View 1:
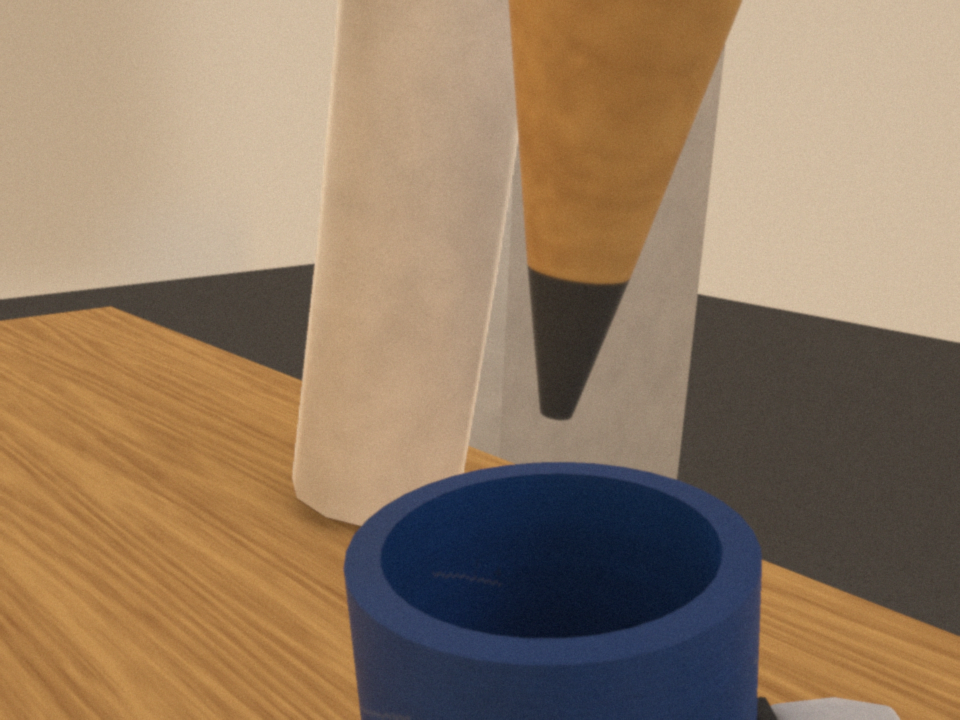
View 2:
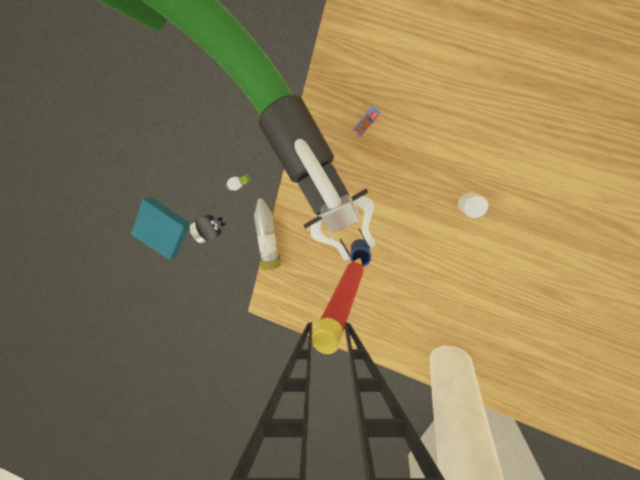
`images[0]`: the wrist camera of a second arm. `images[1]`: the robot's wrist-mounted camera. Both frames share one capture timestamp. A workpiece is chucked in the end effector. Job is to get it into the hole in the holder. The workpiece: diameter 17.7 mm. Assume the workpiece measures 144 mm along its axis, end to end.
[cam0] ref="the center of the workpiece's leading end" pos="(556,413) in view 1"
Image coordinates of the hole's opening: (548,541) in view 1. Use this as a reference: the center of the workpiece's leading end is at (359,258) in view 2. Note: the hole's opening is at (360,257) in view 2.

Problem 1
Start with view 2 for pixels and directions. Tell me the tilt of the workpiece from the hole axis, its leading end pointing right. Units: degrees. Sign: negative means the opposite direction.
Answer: +11

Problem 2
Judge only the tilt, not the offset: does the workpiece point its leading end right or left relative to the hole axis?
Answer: right

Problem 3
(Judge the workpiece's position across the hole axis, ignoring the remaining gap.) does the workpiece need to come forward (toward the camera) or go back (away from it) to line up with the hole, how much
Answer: back, 2 mm

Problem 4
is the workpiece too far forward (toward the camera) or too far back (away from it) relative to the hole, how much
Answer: too far forward, 2 mm
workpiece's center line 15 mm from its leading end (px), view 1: (600,129)
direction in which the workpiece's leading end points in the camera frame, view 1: [-0.11, 0.93, 0.34]
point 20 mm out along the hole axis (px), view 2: (361,264)
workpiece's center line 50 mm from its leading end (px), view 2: (351,277)
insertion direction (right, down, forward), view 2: [0.11, -0.29, 0.95]
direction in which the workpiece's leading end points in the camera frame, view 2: [0.29, -0.30, 0.91]
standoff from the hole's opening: 9 mm
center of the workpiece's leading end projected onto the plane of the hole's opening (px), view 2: (359,255)
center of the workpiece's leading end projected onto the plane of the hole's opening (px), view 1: (561,560)
